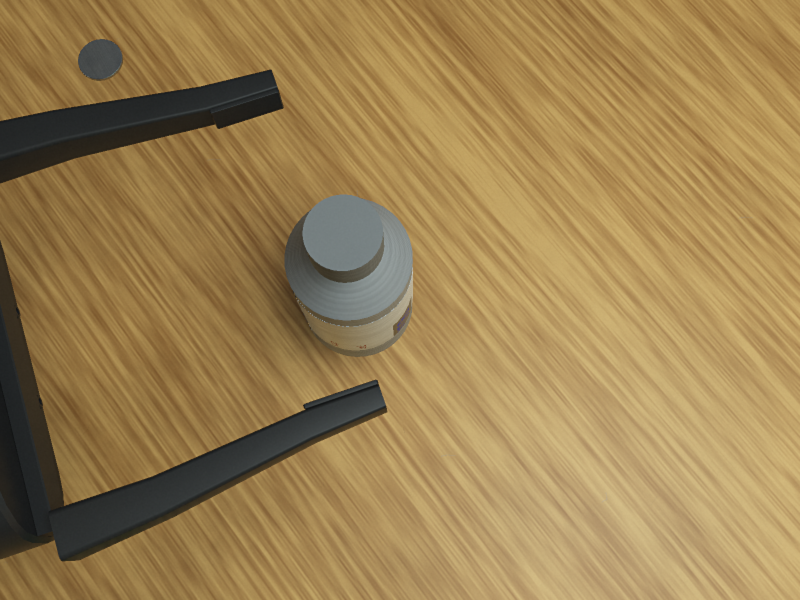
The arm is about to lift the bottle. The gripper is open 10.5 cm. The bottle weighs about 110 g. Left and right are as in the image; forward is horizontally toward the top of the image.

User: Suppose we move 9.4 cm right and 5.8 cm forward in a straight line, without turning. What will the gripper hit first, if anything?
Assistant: The bottle
